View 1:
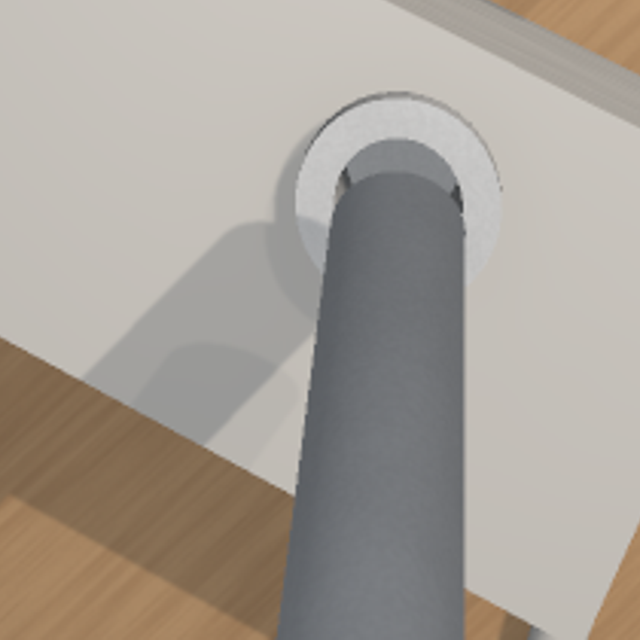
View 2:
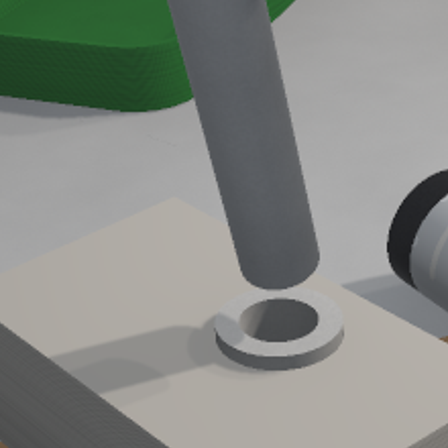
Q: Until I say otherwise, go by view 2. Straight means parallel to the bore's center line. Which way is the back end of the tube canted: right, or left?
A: It's canted left.
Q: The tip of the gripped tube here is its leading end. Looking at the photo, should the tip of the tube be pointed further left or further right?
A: It should be pointed further left.
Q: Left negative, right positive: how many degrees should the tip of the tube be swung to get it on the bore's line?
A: -7°
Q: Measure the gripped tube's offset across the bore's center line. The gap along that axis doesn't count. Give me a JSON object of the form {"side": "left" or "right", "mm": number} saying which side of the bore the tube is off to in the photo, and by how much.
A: {"side": "right", "mm": 1}
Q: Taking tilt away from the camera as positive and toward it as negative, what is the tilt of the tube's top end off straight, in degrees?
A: -16°
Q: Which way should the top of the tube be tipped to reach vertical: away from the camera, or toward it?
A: away
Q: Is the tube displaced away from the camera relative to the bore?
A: Yes
